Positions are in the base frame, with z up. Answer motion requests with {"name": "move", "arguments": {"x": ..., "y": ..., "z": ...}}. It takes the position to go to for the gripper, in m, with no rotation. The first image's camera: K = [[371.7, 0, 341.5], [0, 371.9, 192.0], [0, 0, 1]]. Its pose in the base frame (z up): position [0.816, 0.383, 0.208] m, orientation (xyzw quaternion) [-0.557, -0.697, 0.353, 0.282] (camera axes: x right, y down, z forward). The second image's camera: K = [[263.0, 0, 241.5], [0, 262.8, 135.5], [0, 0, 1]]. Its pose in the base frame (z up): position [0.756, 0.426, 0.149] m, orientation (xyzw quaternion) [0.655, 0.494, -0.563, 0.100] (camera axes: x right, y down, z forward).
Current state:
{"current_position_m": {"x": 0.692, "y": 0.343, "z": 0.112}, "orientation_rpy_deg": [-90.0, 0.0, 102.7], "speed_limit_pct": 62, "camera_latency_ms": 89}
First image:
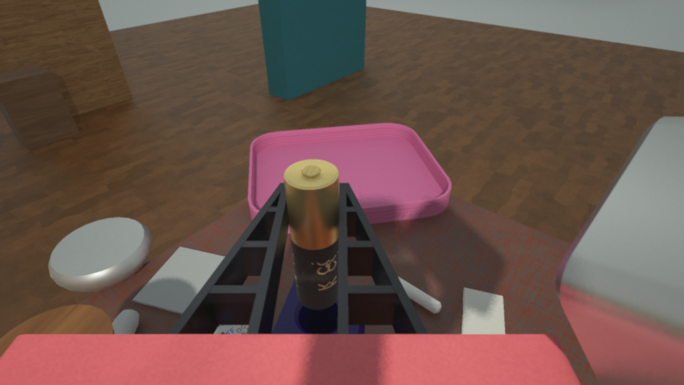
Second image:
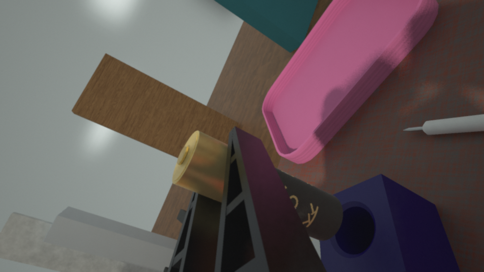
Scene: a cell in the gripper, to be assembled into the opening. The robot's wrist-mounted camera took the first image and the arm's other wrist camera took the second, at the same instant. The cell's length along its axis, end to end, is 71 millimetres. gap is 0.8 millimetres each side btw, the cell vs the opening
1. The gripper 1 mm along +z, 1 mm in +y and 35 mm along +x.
{"name": "move", "arguments": {"x": 0.727, "y": 0.344, "z": 0.113}}
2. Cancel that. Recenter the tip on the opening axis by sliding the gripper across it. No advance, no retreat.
{"name": "move", "arguments": {"x": 0.692, "y": 0.343, "z": 0.112}}
